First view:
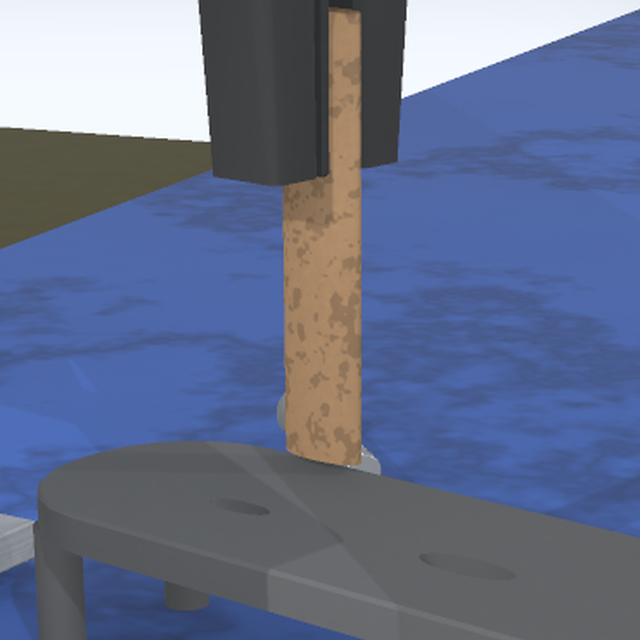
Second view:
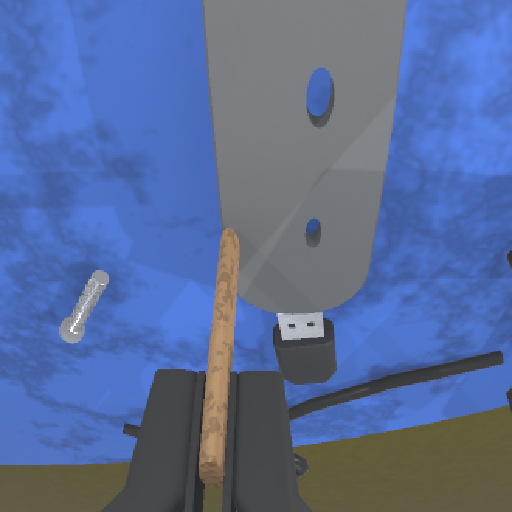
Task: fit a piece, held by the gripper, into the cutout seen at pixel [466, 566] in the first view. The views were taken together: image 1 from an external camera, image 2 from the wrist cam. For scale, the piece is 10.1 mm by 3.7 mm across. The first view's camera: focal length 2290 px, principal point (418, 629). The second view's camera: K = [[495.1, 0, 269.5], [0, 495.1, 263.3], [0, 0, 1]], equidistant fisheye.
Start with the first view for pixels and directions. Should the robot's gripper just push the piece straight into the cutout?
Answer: No. Shift the piece 14.5 mm to the right and 32.1 mm toward the viewer. Then slide it straight in.
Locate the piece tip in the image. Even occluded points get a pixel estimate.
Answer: (323, 455)
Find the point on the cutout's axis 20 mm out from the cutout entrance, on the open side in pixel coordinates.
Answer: (470, 360)
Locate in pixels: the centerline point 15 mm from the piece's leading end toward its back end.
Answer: (322, 318)
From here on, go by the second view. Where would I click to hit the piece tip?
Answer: (230, 247)
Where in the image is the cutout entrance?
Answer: (320, 98)
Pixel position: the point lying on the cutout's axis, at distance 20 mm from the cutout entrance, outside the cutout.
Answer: (332, 166)
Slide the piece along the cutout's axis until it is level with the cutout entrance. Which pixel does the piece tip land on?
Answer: (230, 243)
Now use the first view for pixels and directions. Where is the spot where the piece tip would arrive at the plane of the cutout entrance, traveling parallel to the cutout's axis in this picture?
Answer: (323, 465)
